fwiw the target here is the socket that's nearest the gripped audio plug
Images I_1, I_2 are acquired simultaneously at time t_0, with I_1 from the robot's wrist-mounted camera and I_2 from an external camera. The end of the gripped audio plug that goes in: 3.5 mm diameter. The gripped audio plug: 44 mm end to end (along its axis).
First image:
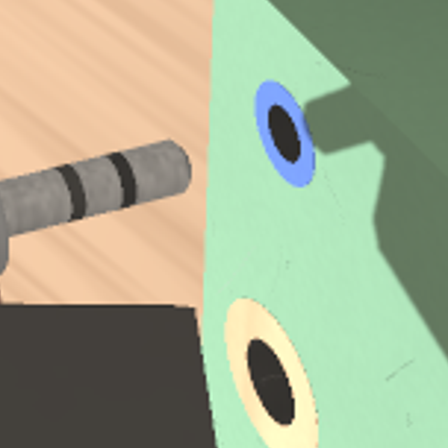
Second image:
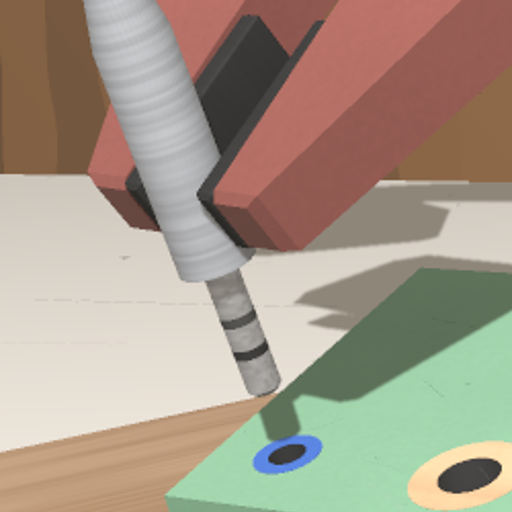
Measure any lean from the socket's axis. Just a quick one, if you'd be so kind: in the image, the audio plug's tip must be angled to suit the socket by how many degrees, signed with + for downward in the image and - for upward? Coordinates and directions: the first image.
-3°
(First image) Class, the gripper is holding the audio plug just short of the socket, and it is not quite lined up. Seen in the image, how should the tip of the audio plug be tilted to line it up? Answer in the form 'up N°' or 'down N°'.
up 3°
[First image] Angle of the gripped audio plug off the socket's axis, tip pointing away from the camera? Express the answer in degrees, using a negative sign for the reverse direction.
+3
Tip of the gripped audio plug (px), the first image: (182, 164)
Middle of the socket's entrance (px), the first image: (284, 133)
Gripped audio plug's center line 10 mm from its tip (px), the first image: (39, 200)
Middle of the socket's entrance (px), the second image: (287, 454)
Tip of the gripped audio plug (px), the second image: (266, 390)
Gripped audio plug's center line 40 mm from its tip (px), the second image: (122, 14)
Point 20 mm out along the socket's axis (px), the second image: (229, 275)
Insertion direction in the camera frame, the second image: [0.29, 0.87, 0.40]
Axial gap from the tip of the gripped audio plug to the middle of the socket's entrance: 7.3 mm
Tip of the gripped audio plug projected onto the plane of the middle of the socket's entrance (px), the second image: (287, 455)
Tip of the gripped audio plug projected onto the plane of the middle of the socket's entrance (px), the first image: (284, 133)
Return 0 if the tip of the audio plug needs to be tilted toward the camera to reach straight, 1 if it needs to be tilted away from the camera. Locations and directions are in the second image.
1
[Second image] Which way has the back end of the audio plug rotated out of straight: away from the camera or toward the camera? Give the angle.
Away from the camera, 3°
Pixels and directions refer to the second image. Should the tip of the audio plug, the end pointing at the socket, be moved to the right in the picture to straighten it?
No
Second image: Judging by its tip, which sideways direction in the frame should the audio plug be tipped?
Left
